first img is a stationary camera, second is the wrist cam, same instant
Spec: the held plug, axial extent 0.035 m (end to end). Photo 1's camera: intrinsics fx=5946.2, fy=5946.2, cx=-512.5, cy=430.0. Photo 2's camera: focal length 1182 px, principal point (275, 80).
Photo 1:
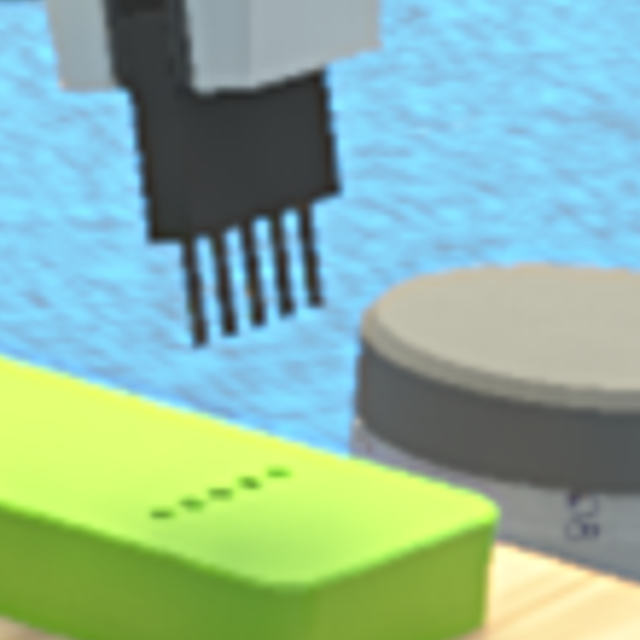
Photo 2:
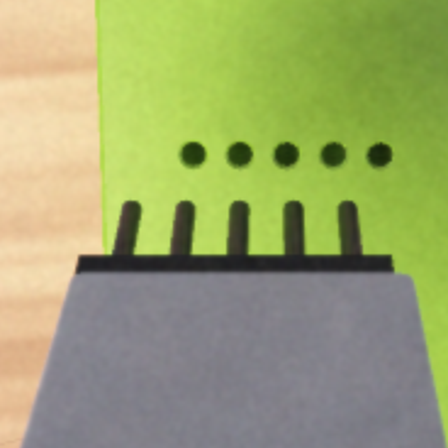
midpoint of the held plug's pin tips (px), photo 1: (259, 326)
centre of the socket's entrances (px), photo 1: (221, 493)
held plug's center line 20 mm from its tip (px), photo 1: (236, 138)
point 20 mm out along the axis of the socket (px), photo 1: (234, 311)
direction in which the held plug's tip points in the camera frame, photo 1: [0.14, 0.98, 0.16]
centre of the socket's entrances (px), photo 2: (287, 155)
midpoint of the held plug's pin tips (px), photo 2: (239, 209)
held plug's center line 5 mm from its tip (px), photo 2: (238, 239)
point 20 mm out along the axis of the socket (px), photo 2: (288, 218)
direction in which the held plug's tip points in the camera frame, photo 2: [0.00, -0.45, 0.89]
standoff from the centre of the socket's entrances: 17.4 mm
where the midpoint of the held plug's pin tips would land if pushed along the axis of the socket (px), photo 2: (245, 154)
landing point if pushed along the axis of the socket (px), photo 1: (247, 483)
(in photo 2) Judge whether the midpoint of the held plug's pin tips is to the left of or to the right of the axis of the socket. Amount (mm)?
left, 4.6 mm
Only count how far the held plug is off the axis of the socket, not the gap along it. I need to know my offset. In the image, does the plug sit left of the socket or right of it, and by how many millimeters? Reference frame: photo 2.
Left of it, 4.6 mm
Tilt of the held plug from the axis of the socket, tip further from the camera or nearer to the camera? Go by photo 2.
nearer
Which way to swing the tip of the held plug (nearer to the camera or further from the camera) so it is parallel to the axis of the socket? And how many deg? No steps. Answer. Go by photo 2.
further, 13°
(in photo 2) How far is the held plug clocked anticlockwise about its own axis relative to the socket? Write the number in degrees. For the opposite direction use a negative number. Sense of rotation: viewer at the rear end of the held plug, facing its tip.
0
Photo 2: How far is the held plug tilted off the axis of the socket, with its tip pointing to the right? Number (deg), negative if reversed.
-1
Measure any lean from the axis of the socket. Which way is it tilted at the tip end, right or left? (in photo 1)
right
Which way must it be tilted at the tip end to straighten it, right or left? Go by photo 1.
left
